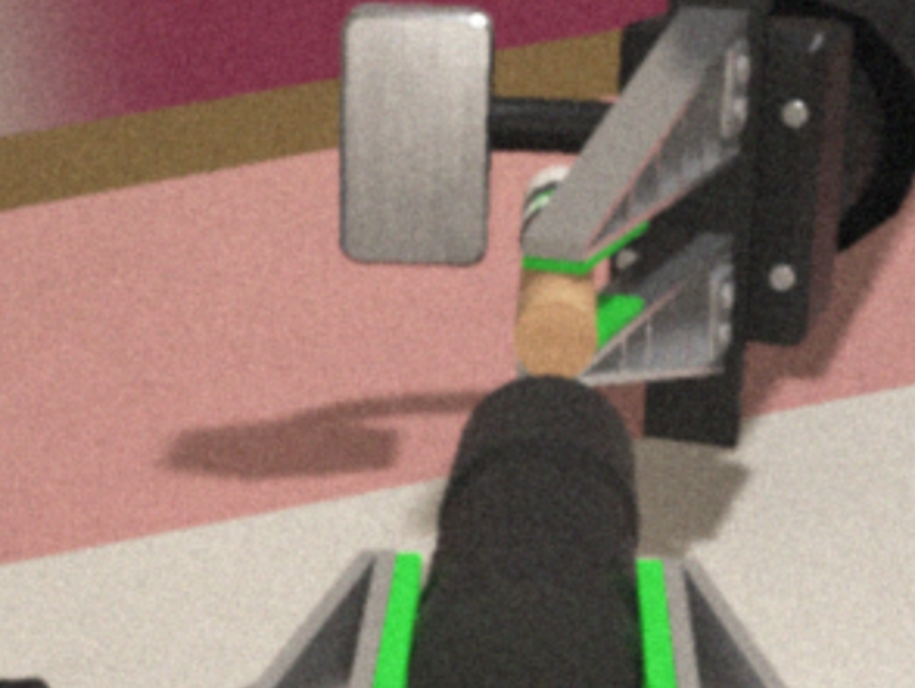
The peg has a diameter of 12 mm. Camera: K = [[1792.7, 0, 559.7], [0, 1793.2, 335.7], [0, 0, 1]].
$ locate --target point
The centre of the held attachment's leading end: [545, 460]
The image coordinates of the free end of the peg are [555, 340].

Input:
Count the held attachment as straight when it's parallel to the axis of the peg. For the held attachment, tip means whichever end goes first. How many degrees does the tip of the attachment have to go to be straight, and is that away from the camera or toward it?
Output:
5°, toward the camera

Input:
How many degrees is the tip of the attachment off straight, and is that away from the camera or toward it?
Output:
5°, away from the camera

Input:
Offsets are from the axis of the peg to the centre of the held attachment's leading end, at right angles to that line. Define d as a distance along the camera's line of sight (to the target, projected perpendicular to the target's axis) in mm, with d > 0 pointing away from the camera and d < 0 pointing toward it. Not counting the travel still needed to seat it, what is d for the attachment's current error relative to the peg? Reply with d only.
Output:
-7

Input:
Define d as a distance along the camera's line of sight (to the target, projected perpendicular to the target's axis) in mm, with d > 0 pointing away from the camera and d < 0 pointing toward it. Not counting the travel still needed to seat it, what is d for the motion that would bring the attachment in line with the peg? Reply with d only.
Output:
7

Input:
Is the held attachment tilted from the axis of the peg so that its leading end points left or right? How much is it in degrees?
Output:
right, 1°

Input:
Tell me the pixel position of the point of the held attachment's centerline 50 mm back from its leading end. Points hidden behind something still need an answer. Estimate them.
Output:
[528, 630]

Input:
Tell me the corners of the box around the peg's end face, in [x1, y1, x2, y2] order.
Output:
[513, 300, 597, 380]

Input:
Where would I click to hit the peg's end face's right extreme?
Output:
[597, 341]

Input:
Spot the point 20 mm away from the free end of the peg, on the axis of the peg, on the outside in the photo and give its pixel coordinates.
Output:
[553, 385]

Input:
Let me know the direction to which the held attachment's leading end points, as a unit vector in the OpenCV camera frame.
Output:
[0.02, -0.20, 0.98]

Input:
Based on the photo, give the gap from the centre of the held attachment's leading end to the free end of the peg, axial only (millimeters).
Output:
65 mm

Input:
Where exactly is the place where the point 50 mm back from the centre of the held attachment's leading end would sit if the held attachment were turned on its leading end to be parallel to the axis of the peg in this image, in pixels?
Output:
[536, 684]

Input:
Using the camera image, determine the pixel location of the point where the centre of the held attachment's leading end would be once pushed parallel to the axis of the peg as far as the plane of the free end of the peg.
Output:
[552, 294]

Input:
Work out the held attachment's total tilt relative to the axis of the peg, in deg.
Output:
5°
